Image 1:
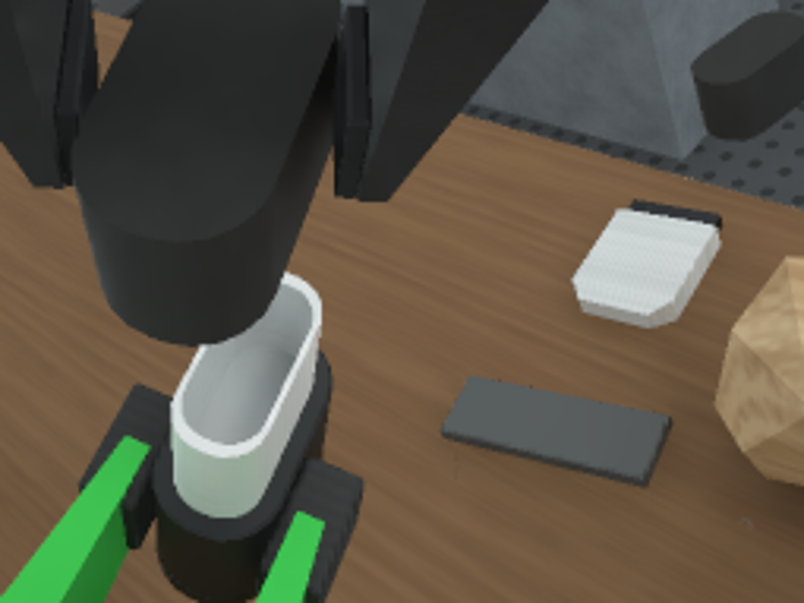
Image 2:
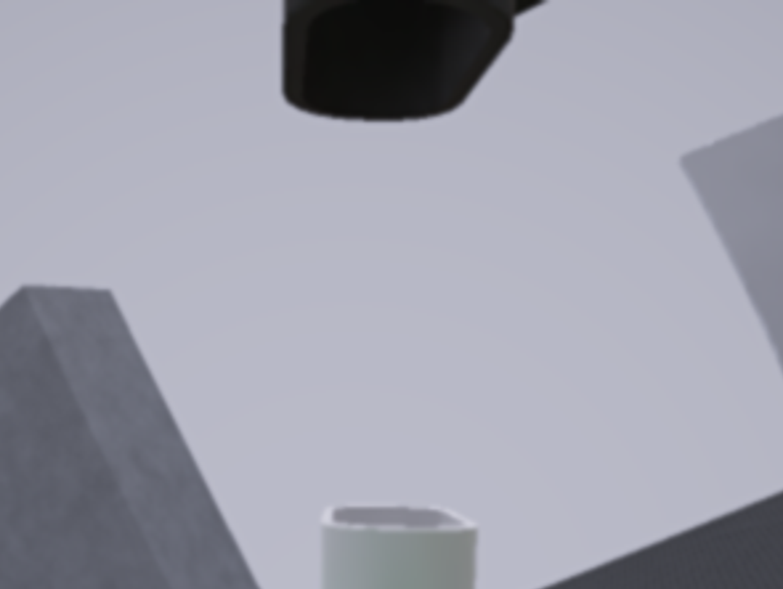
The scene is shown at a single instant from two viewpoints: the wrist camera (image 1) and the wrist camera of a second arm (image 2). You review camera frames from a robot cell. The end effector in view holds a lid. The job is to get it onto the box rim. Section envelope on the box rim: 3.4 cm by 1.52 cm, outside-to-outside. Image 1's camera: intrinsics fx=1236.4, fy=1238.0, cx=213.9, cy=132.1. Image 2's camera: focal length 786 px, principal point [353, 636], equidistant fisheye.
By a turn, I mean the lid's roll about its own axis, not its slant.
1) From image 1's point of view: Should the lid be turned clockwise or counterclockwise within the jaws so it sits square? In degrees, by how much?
18 degrees counterclockwise
